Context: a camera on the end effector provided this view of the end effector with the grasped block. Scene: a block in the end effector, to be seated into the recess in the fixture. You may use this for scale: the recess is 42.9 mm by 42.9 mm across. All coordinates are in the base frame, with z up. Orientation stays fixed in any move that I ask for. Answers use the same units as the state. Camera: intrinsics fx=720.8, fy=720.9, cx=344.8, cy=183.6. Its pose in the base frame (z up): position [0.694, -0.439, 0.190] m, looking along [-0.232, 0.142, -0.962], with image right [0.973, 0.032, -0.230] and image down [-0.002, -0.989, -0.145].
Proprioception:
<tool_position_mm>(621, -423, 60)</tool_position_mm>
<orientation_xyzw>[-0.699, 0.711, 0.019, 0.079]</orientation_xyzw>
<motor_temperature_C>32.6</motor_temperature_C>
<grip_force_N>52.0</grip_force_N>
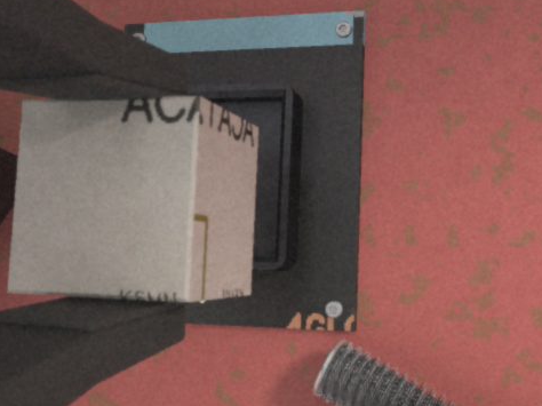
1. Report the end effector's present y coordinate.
-423
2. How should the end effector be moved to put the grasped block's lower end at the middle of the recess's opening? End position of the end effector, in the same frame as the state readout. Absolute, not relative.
(613, -411, 32)
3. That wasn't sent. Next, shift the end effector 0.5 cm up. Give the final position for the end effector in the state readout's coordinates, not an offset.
(621, -423, 65)
